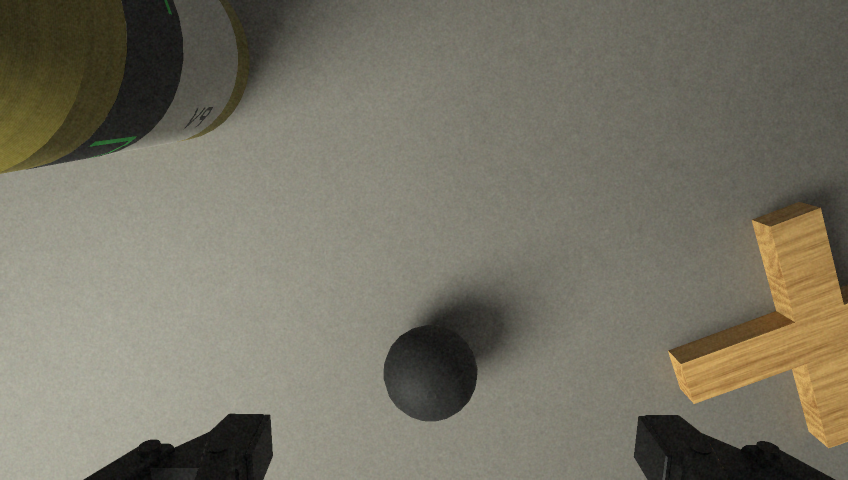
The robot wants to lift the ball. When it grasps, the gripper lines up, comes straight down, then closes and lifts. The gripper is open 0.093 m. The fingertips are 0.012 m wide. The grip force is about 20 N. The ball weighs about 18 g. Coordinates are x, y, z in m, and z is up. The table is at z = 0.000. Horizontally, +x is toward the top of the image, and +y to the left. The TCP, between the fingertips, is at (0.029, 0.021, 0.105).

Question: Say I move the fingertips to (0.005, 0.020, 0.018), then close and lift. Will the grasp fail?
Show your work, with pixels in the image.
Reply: Open fingertips: (329, 366) and (553, 367)
Their height above the table: 0.018 m
Way in: clear.
The fingers overlap it by 0.020 m from their tips.
Width at the pads: 0.038 m
Once gripped, the pads press on it head-on.
Weight: about 18 g
Center of mass: (430, 372), 0.002 m horizontally from the middle of where it's gripped
The pads can hold that.
Answer: No.

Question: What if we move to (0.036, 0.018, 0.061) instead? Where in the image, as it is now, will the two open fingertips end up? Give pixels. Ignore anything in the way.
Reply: (312, 339) and (594, 341)

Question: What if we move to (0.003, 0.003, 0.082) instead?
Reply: (355, 467) and (658, 467)

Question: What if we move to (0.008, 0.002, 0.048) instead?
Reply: (368, 395) and (623, 396)

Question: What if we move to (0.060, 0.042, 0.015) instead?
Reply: (271, 234) and (505, 236)

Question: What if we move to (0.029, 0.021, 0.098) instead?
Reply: (279, 418) and (624, 419)

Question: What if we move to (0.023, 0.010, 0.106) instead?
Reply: (316, 459) and (676, 460)

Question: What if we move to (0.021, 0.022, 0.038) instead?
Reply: (314, 351) and (561, 352)
